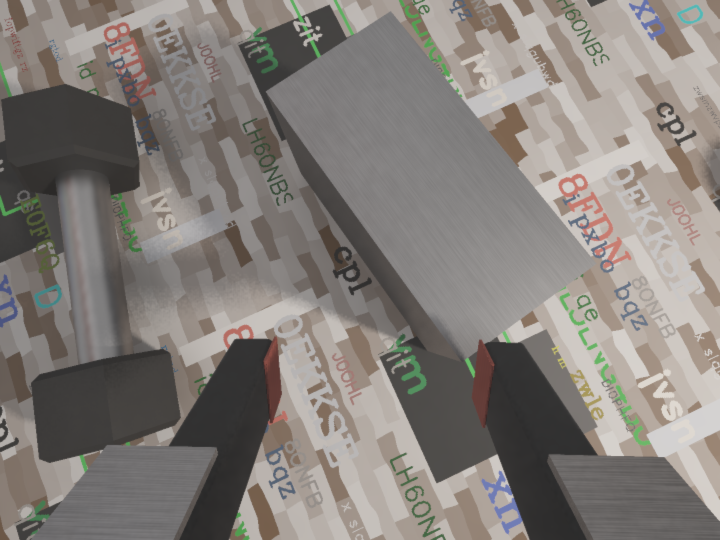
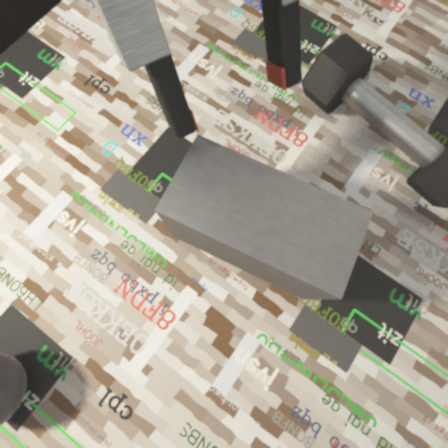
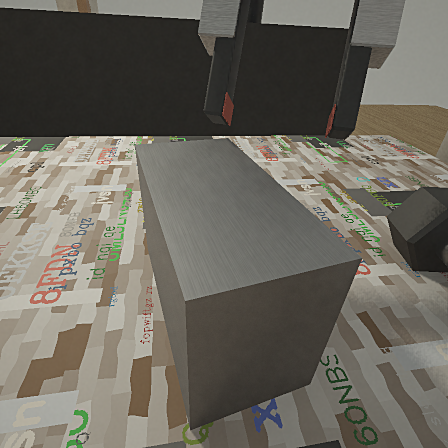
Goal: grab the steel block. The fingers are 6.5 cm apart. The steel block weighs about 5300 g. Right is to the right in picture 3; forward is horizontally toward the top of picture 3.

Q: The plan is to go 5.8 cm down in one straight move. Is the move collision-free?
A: No
